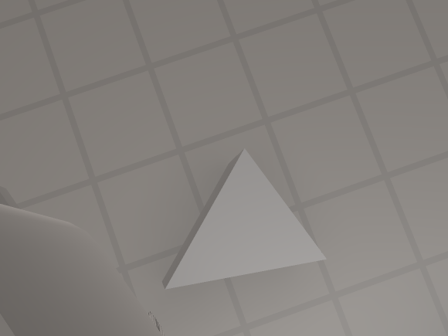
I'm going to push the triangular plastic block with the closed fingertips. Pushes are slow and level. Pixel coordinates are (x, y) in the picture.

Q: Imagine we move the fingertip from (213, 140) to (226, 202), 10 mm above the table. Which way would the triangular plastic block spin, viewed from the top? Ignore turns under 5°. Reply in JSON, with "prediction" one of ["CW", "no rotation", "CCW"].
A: {"prediction": "CW"}
